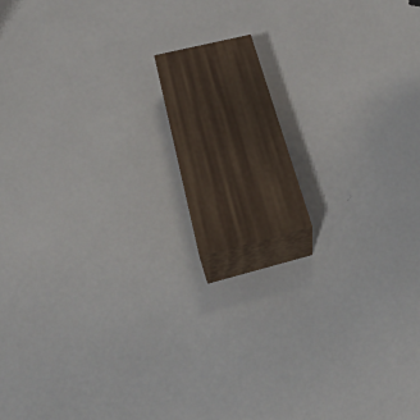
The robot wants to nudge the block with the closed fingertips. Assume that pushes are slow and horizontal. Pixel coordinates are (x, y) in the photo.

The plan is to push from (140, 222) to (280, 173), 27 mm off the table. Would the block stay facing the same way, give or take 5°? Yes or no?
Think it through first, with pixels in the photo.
In the photo, it goes mostly right.
The center of mass is at (230, 151). Projected to the push's height, it's at (228, 141).
The push's line passes below the center of mass.
Pushing right, below the center of mass, turns it counterclockwise.
Answer: No
